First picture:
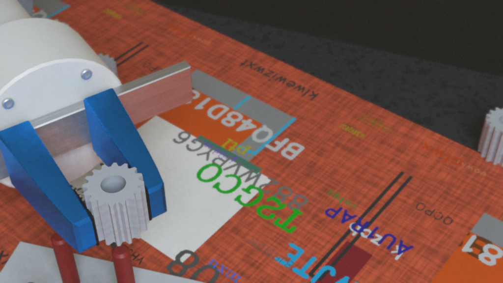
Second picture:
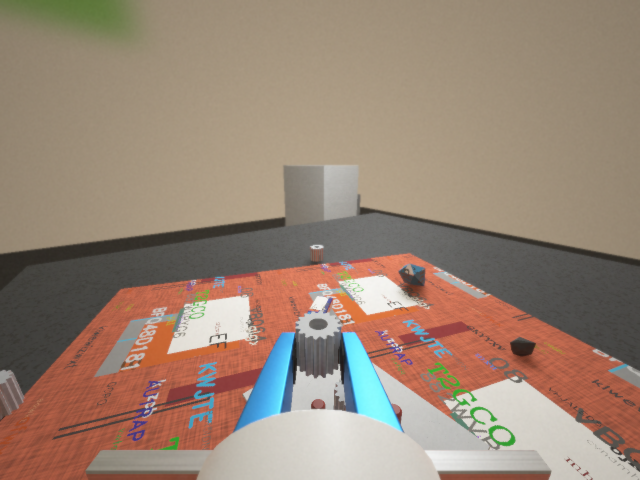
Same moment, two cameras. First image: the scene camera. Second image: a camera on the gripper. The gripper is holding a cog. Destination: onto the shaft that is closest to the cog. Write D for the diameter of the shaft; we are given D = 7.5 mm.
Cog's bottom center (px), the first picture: (120, 223)
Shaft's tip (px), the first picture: (120, 249)
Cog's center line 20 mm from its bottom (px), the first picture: (113, 187)
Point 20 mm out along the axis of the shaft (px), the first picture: (114, 217)
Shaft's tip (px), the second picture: (318, 403)
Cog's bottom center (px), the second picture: (318, 360)
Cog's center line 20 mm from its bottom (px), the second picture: (318, 327)
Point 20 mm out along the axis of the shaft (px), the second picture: (318, 372)
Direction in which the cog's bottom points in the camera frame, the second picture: [0.00, 0.96, 0.29]
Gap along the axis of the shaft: 21.9 mm
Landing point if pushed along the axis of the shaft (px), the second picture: (318, 393)
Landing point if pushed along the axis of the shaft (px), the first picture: (126, 259)
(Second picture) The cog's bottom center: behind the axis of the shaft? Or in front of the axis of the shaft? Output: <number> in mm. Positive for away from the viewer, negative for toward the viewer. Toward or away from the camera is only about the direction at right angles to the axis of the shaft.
5.9
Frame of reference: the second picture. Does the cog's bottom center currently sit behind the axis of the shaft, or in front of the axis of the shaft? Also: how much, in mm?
Behind, 5.9 mm
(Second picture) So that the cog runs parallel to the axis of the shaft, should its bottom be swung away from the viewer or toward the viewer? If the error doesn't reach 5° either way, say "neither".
neither
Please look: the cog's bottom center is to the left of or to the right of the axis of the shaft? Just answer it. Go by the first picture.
Right
